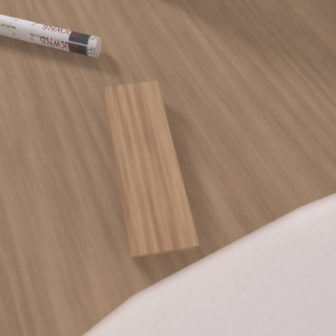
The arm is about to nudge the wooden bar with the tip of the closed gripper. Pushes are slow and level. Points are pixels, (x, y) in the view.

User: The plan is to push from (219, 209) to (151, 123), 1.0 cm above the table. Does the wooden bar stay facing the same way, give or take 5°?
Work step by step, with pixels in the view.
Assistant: In the view, it goes mostly up.
The center of mass is at (145, 161).
The push's line passes right of the center of mass.
Pushing up, right of the center of mass, turns it counterclockwise.
Answer: No.
